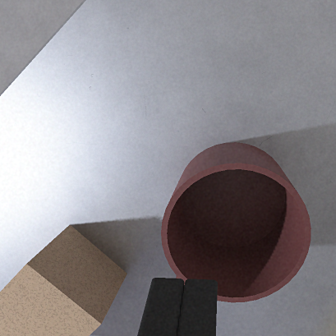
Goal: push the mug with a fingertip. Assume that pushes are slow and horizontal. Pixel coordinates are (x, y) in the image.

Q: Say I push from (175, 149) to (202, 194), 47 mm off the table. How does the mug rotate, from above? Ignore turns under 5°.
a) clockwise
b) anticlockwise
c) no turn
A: c
